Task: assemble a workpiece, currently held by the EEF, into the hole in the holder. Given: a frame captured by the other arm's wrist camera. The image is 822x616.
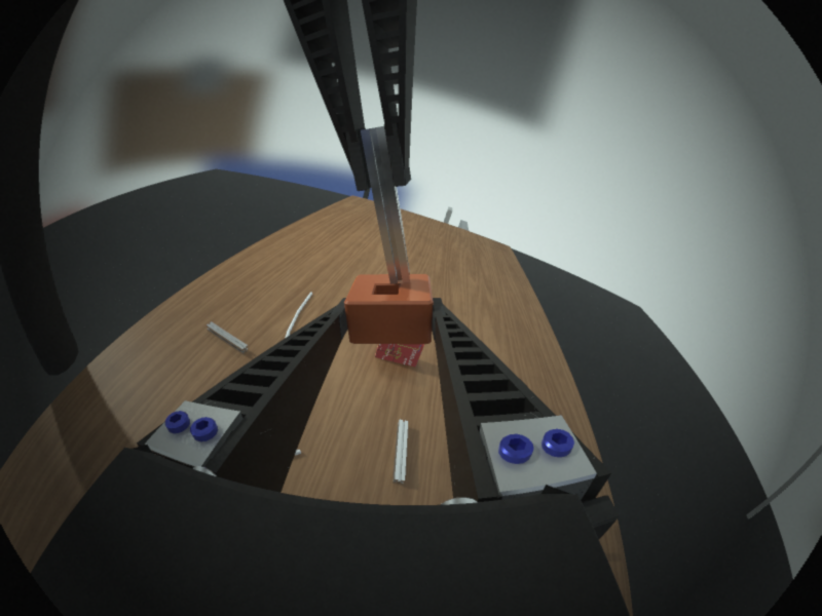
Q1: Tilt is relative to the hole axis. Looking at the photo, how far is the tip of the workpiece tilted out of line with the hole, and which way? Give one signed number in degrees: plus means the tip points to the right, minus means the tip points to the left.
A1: 8.1°
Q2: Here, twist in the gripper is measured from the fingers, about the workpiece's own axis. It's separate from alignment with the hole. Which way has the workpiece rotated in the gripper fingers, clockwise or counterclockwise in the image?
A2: Counterclockwise
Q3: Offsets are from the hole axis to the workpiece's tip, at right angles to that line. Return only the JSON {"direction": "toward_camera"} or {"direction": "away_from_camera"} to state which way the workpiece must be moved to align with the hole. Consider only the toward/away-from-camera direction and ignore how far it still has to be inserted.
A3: {"direction": "toward_camera"}
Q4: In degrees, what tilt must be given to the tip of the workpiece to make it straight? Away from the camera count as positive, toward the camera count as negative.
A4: -8.2°
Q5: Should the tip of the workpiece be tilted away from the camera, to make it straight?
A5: No
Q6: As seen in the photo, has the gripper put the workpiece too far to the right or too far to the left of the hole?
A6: It has put it too far to the right.
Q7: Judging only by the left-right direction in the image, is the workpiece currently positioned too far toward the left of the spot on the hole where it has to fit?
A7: No
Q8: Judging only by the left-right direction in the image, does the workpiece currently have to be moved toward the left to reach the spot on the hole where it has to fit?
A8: Yes
